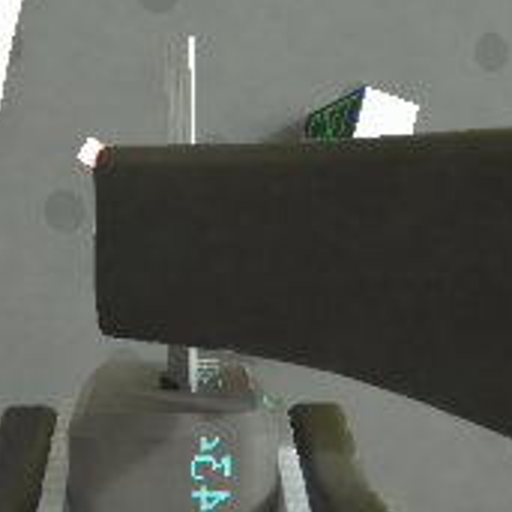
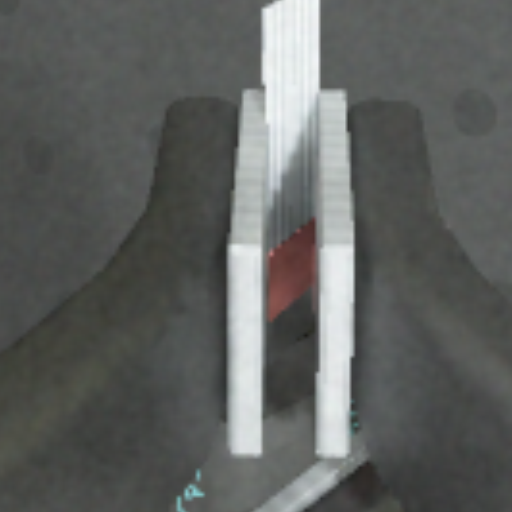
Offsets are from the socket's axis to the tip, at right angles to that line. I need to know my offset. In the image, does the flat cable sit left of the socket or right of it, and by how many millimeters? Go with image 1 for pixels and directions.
Right of it, 1 mm
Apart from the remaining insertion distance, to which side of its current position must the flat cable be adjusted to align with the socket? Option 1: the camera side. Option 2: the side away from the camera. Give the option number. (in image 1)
2
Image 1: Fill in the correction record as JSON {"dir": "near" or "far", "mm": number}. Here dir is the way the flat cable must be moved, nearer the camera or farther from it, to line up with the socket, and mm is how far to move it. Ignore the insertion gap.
{"dir": "far", "mm": 2}
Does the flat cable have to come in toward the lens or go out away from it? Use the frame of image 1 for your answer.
out
